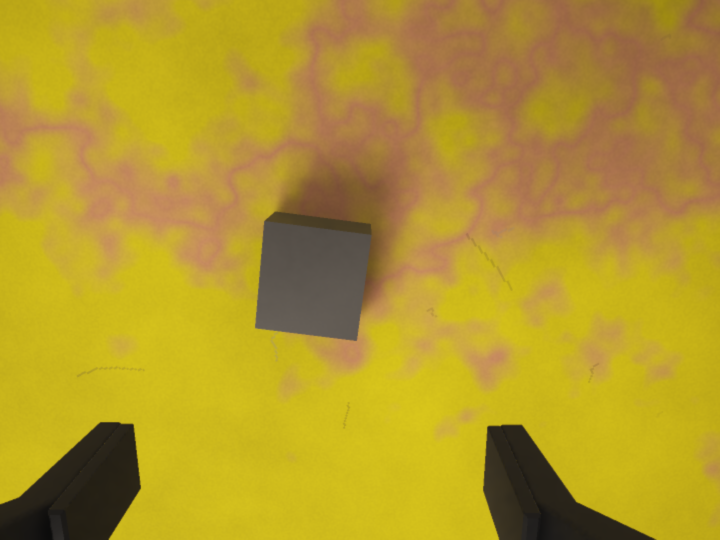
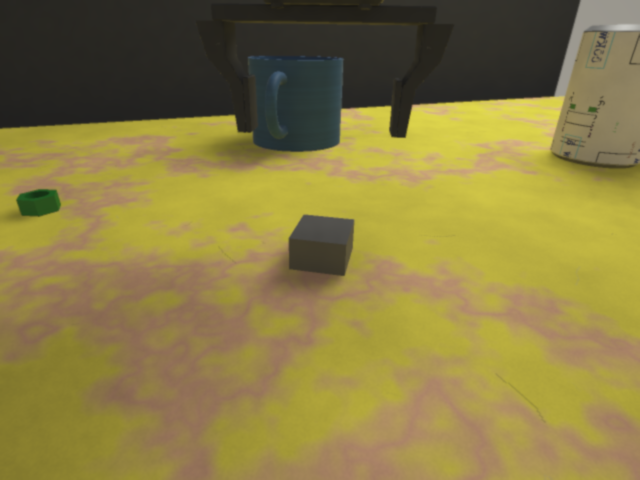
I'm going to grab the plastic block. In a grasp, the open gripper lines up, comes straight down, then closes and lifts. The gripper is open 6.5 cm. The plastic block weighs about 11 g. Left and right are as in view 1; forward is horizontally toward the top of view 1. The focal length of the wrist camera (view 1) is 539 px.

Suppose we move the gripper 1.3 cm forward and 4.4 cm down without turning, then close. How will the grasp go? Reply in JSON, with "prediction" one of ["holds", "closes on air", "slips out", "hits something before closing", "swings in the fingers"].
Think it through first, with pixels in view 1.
Open fingertips: [200, 313] and [449, 314]
Their height above the table: 1.2 cm
Way in: clear.
The fingers overlap it by 0.4 cm from their tips.
Width at the pads: 2.6 cm
Once gripped, the pads press on it head-on.
Weight: about 11 g
Center of mass: [314, 274], 0.9 cm horizontally from the middle of where it's gripped
The pads can hold that.
Answer: {"prediction": "holds"}
